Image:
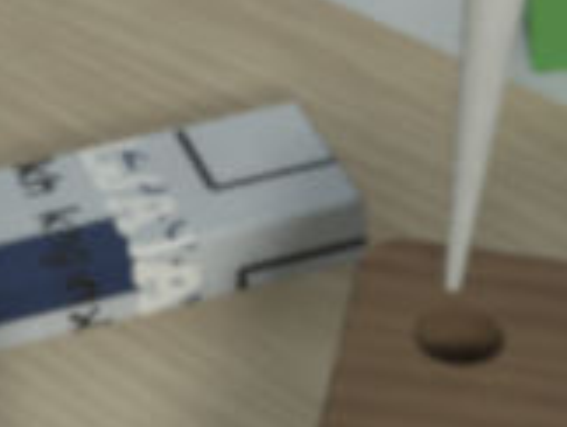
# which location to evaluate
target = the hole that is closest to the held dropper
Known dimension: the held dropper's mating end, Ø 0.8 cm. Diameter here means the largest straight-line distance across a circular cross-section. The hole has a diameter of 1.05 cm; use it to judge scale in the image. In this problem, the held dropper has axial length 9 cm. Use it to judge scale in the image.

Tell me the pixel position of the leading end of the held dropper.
(452, 285)
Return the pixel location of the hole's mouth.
(458, 336)
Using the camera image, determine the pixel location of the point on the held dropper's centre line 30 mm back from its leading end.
(485, 51)
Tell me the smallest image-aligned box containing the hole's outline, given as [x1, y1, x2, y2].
[412, 308, 504, 365]
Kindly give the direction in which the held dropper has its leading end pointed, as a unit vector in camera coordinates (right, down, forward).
[-0.10, 0.79, 0.60]
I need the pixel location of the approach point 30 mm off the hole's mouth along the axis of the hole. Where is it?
(484, 112)
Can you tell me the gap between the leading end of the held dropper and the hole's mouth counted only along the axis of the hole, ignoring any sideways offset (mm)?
6.8 mm
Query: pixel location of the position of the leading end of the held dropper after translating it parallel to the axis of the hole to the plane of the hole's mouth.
(447, 334)
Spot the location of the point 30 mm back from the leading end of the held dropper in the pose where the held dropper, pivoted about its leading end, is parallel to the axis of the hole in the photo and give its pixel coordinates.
(478, 53)
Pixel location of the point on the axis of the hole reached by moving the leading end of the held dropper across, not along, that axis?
(464, 288)
